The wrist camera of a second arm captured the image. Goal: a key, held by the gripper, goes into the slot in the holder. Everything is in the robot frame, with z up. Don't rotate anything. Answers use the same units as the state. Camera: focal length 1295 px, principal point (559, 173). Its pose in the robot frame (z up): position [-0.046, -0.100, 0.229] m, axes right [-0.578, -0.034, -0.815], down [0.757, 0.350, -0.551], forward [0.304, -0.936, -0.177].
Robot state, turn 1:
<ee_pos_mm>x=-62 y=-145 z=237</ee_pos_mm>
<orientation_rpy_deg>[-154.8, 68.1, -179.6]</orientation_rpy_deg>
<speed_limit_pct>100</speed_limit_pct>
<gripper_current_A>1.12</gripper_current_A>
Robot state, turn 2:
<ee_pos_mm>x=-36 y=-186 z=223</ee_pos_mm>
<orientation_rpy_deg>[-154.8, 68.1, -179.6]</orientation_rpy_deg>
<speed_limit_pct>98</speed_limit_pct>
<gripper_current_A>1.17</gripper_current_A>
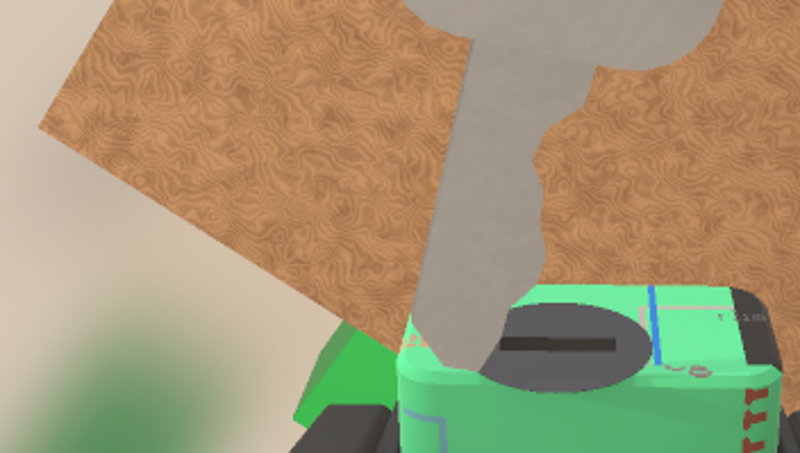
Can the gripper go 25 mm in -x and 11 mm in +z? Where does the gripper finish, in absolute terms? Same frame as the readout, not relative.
x=-61 y=-186 z=234

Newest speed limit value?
98%

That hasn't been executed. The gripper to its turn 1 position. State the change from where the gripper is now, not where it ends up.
x=-26 y=41 z=14
